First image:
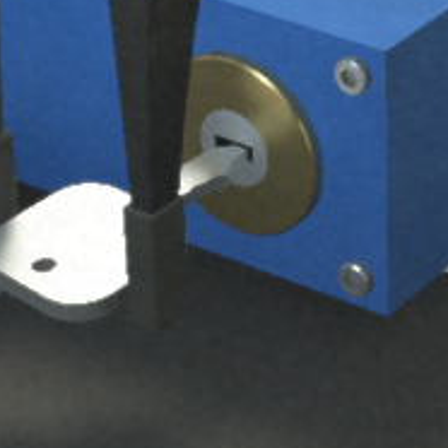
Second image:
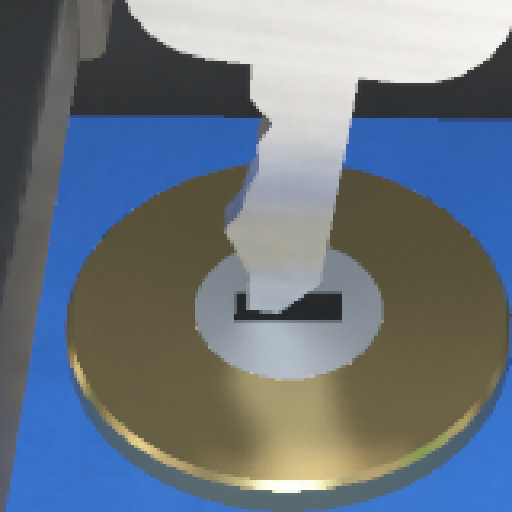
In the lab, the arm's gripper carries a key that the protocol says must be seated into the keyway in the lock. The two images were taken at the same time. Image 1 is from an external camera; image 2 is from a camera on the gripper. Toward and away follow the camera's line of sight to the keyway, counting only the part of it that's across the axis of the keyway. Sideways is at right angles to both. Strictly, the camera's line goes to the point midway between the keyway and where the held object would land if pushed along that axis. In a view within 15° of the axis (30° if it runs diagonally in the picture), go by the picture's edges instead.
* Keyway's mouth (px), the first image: (234, 148)
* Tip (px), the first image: (241, 154)
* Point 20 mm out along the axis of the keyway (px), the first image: (155, 201)
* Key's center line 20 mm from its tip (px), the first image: (150, 210)
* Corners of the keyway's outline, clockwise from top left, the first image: (214, 134), (253, 147), (253, 162), (215, 149)
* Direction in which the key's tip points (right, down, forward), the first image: [0.64, -0.47, 0.61]
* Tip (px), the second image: (263, 299)
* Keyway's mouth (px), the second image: (288, 307)
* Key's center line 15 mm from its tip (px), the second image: (292, 128)
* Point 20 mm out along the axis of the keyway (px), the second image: (287, 86)
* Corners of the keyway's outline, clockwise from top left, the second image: (235, 292), (342, 293), (342, 322), (234, 321)
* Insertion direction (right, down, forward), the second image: [0.00, 0.85, 0.53]
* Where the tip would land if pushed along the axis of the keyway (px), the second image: (263, 303)
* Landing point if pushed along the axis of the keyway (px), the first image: (243, 153)
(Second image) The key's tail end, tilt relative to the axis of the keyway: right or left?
Right
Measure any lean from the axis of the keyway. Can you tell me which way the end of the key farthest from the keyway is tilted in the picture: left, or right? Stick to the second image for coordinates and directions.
Right
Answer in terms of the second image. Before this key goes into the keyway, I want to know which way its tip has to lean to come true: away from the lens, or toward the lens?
Away from the lens
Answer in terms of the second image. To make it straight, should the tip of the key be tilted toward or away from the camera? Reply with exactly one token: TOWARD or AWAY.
AWAY
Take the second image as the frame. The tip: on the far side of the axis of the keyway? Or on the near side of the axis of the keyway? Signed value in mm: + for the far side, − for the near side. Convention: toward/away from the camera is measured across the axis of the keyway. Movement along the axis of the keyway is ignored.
0.4
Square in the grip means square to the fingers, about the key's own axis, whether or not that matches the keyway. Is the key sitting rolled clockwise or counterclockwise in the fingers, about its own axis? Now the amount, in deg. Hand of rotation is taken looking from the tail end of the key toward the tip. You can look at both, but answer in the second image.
0°
